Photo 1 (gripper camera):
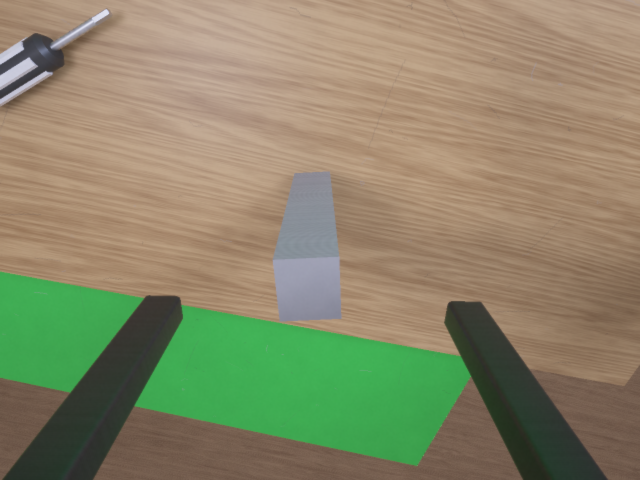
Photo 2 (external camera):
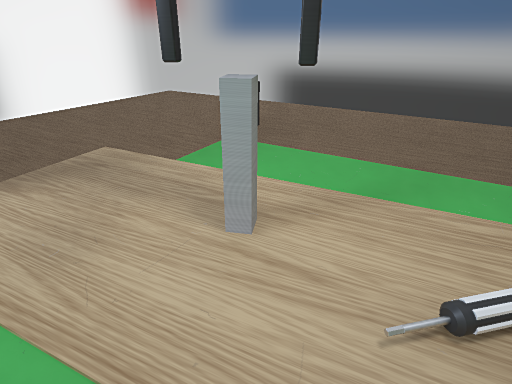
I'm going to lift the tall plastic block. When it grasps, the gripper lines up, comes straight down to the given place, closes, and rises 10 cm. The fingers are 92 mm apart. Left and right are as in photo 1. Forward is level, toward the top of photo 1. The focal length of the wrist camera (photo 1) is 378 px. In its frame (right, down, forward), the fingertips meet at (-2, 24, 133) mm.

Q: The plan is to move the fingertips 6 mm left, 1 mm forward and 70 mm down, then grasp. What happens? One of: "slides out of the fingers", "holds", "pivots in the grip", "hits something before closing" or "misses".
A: holds

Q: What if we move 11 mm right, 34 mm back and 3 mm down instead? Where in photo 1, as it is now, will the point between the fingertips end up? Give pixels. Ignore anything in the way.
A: (342, 378)

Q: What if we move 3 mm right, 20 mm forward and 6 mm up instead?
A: (322, 266)

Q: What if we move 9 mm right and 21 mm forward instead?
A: (342, 254)

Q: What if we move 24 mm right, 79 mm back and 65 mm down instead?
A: (356, 358)
